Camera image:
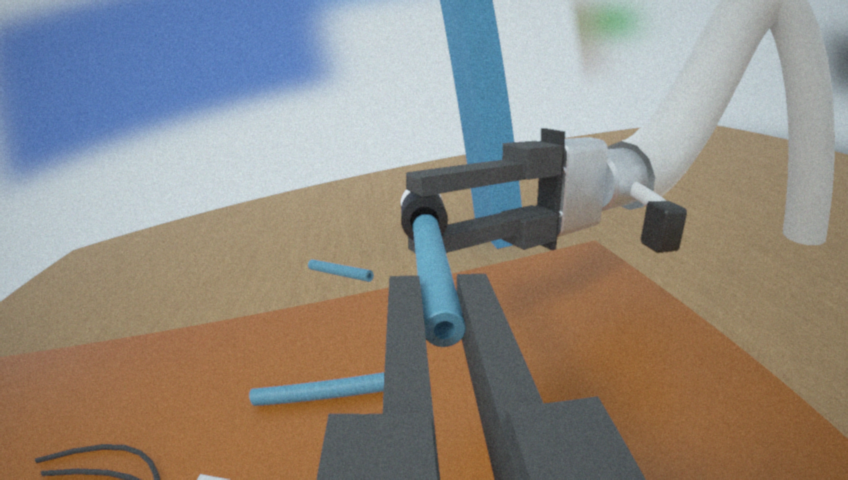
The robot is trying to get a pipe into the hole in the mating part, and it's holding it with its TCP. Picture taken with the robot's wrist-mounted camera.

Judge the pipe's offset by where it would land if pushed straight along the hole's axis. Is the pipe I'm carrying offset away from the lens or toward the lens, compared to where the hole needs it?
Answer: It's offset away from the lens.
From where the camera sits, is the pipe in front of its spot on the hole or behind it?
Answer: behind
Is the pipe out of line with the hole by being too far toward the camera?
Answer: No
